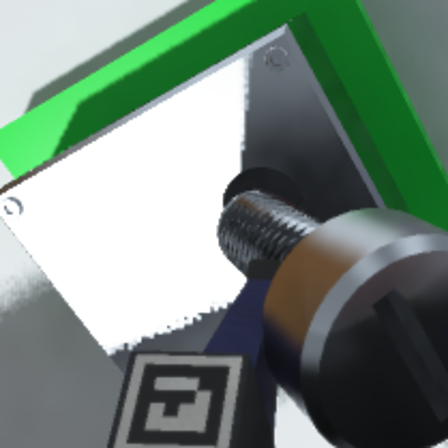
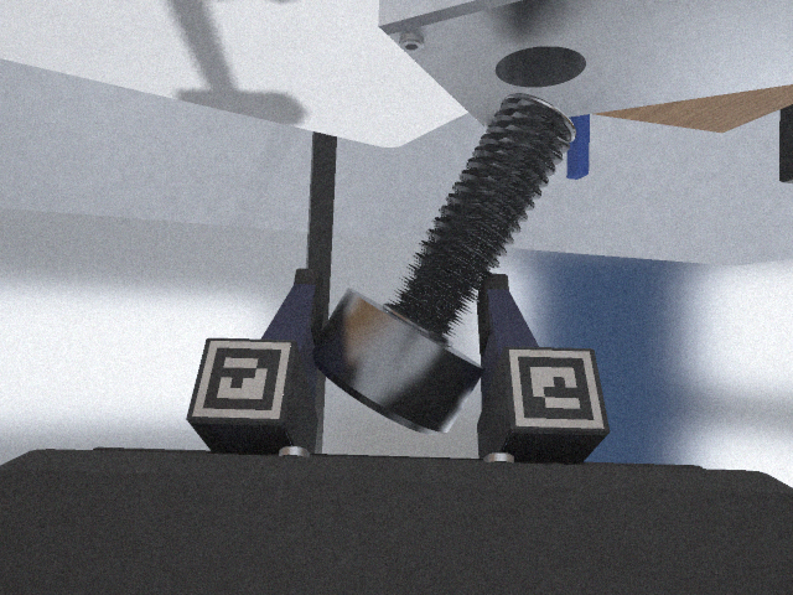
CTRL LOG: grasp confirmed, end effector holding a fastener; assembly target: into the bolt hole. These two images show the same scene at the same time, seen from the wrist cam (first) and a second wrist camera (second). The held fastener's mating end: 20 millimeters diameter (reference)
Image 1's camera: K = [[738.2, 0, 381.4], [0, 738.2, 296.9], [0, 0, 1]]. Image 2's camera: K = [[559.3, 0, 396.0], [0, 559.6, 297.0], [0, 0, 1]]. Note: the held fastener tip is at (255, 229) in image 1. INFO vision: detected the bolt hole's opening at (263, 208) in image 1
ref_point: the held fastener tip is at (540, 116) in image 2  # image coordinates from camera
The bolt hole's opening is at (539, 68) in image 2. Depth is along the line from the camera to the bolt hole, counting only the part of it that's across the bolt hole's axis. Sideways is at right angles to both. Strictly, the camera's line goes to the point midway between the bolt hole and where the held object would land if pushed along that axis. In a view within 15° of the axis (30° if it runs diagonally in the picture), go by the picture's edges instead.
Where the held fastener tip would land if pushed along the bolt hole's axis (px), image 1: (263, 212)

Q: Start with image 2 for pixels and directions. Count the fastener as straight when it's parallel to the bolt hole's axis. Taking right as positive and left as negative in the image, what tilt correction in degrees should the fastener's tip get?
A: -28.2°

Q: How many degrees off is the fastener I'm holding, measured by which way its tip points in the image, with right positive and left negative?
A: 28.2°
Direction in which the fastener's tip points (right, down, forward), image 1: [-0.47, -0.33, 0.82]
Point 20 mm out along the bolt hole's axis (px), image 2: (537, 149)
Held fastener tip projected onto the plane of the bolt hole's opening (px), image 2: (542, 66)
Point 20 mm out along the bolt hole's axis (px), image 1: (250, 235)
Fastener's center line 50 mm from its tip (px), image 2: (433, 297)
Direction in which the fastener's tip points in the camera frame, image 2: [0.51, -0.86, -0.01]
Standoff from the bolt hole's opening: 12 mm
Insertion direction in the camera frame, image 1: [0.01, -0.42, 0.91]

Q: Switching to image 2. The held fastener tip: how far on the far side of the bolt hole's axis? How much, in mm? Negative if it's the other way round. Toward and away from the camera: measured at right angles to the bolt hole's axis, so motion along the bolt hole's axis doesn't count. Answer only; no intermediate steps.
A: -1

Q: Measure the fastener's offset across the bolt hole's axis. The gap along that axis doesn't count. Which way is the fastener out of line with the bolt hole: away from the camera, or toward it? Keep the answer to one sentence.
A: It is out of line toward the camera.
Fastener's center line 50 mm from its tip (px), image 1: (344, 298)
